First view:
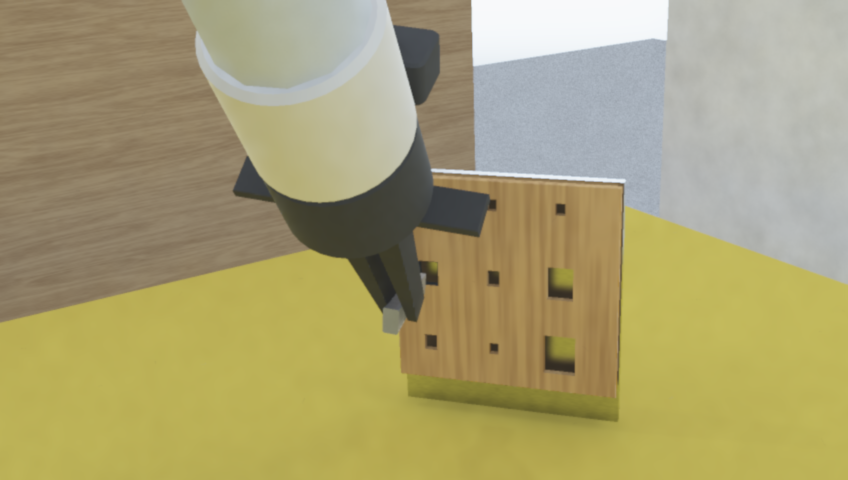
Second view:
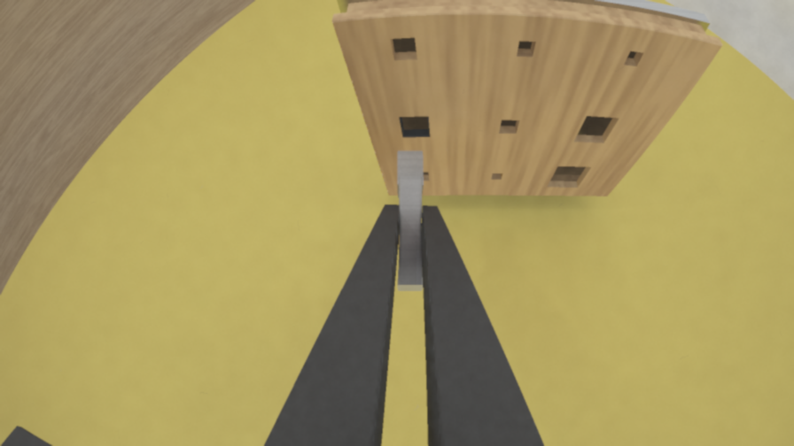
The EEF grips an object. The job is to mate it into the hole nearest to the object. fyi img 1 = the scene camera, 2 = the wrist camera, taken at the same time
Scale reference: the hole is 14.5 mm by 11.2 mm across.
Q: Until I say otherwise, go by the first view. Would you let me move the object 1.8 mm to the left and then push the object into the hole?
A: Not yet. That move goes the wrong way. Swing the object's back end 3° toward the top of the picture, pivoting on its tip. Turn it 6° anticlockwise, as seen from its back end. Move the object 1.8 mm to the right. Then slide it straight in.
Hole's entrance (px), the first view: x=428, y=273
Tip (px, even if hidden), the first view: x=417, y=282
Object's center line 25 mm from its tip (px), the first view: x=405, y=300
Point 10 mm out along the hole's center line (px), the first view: x=423, y=279
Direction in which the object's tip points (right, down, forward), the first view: [0.28, -0.38, 0.88]
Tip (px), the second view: x=409, y=158
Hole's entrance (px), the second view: x=415, y=127
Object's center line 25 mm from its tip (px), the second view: x=410, y=216
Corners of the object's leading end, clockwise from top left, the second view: x=398, y=150, x=422, y=150, x=420, y=165, x=398, y=164
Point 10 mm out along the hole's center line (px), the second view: x=414, y=147
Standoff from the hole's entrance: 15.4 mm
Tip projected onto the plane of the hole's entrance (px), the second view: x=410, y=127
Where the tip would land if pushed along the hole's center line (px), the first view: x=425, y=272
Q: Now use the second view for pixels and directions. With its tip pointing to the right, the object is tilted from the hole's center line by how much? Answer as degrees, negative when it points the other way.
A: -2
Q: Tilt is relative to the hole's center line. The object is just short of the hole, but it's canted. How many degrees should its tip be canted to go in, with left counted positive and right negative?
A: -2°
